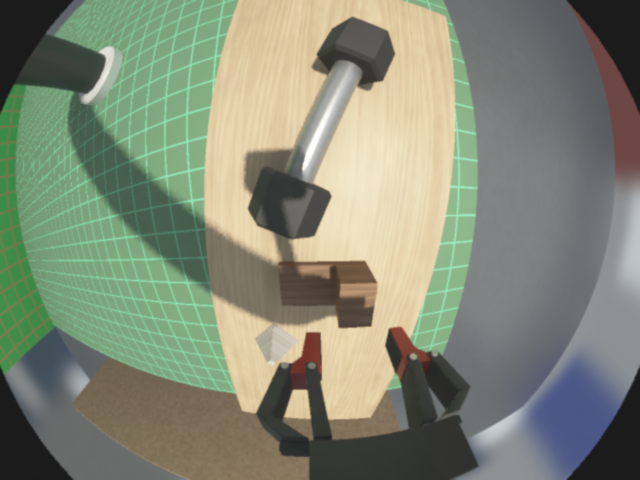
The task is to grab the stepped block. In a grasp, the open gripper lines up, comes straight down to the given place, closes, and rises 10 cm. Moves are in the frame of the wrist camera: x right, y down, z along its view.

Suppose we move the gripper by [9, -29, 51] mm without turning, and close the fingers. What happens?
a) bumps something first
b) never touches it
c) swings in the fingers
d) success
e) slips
d
